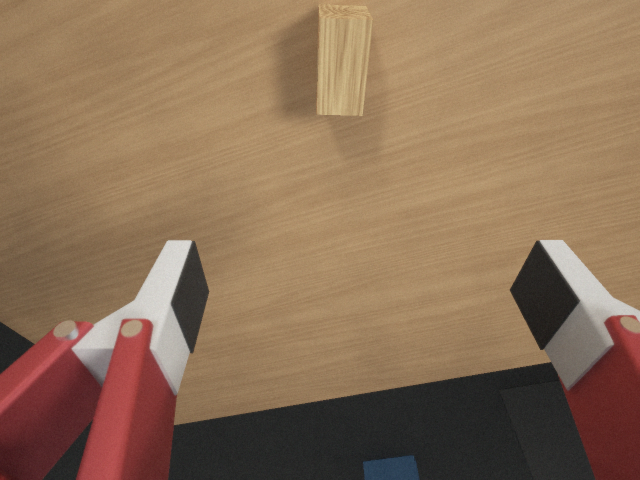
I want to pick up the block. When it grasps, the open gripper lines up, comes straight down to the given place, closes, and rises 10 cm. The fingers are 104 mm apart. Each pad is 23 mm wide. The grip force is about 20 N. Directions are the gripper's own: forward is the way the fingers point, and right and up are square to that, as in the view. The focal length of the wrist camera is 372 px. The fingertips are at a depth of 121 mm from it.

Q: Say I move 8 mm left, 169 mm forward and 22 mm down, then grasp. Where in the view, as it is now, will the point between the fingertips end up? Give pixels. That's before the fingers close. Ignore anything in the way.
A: [324, 114]

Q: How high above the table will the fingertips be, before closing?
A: 10 mm

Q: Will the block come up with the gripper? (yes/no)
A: no

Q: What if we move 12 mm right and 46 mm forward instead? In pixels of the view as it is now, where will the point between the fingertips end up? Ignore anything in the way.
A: [379, 186]

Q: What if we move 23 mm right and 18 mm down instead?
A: [423, 301]

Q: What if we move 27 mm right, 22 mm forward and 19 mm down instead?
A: [418, 260]

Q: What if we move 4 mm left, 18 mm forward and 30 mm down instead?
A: [343, 285]
